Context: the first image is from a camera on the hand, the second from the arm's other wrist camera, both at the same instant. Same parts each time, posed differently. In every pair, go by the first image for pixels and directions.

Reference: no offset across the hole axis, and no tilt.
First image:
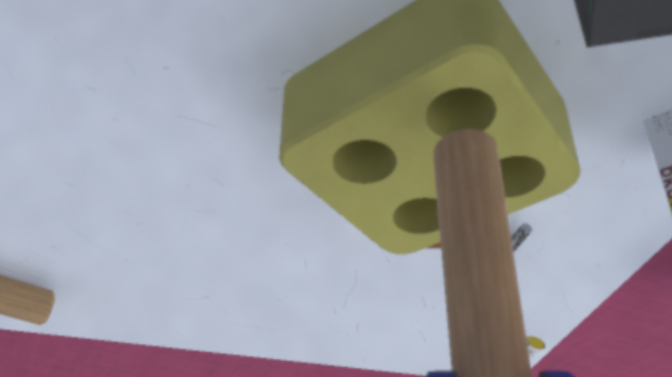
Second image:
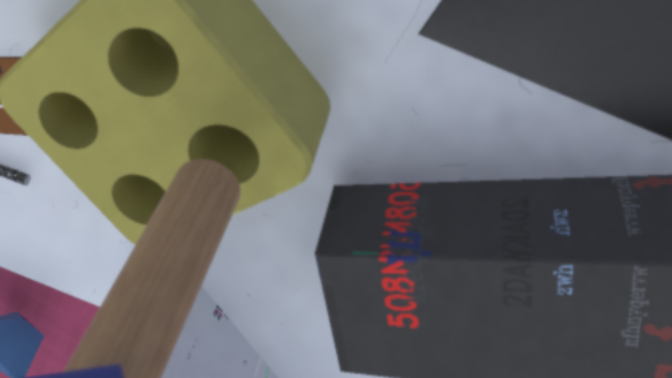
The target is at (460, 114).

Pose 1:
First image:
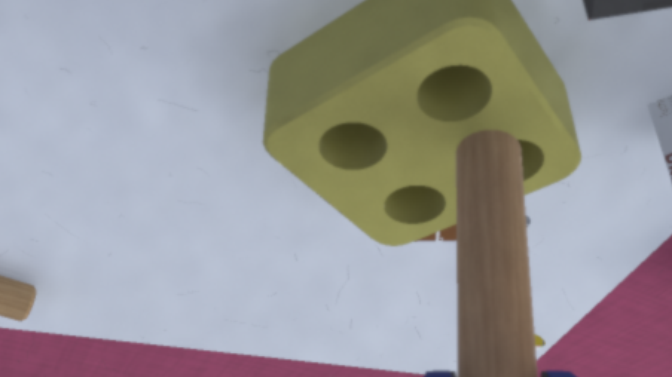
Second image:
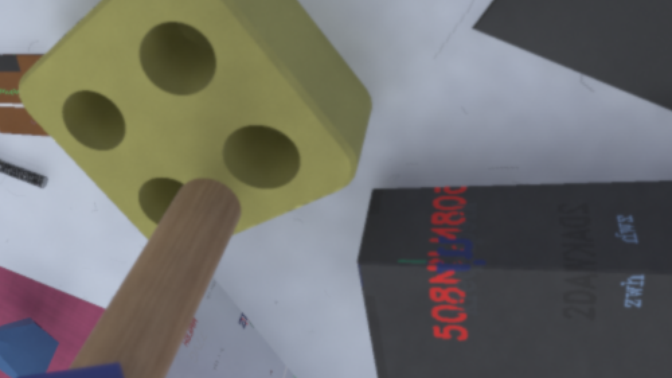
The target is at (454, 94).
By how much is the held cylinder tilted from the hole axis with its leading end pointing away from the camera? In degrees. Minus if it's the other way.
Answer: 1.0
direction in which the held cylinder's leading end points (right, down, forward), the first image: [0.07, -0.84, 0.53]

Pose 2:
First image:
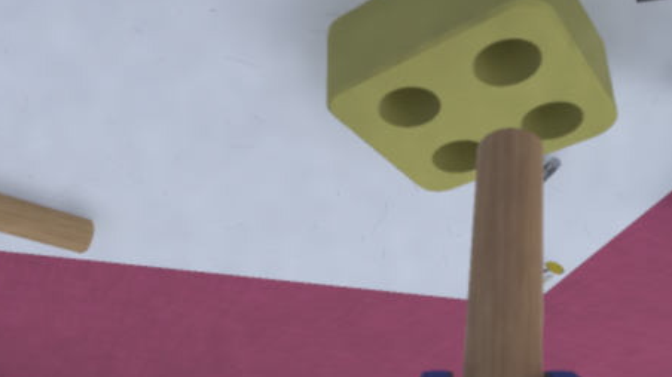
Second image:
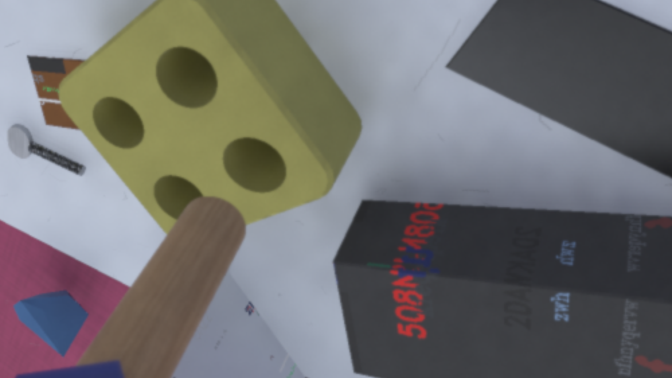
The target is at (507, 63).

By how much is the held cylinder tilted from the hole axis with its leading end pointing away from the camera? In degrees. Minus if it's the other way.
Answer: 8.6
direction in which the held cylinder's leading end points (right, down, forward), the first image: [0.14, -0.85, 0.51]
